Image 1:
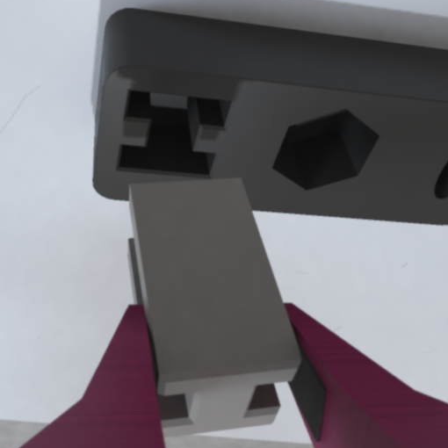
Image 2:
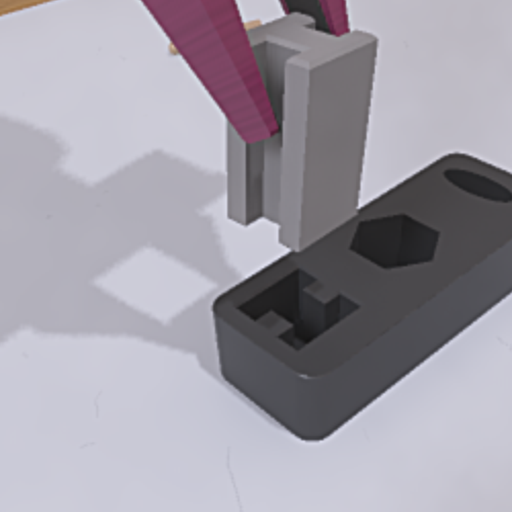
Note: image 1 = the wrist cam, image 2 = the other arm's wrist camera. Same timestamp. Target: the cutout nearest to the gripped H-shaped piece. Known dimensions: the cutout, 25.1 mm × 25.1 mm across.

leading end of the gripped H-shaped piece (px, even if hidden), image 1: (180, 215)
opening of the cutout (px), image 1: (173, 137)
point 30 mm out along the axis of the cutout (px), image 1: (181, 224)
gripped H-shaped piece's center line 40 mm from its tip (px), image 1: (218, 382)
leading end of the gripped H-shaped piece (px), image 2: (292, 219)
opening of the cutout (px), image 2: (298, 305)
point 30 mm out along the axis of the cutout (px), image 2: (296, 215)
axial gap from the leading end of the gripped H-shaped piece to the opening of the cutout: 29 mm
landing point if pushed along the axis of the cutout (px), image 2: (294, 303)
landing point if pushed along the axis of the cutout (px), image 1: (172, 133)

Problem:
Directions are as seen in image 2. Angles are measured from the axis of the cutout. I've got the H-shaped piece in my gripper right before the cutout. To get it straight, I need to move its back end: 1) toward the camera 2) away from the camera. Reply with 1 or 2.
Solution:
1

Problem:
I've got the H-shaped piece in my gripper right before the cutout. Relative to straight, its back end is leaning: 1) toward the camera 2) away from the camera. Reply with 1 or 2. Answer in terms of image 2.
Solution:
2

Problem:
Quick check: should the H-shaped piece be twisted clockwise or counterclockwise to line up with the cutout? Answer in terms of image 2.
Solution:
clockwise

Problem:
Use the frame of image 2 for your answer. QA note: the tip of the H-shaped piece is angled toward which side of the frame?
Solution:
Left

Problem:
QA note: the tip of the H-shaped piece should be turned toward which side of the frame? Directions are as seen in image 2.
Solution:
Right

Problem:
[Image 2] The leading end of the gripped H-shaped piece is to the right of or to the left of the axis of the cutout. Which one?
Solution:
left

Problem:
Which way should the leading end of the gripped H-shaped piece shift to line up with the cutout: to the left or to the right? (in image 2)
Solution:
right

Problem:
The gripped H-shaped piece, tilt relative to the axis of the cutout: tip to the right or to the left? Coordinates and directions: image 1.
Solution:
left

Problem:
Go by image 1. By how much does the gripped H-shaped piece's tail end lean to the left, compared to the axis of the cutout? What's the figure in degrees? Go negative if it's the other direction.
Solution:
-5
